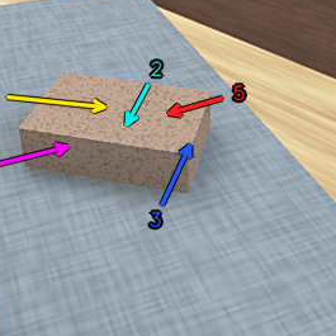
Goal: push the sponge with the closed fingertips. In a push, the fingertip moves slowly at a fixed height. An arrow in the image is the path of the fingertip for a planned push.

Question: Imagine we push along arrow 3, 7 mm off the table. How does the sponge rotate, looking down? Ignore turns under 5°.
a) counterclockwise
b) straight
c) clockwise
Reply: a
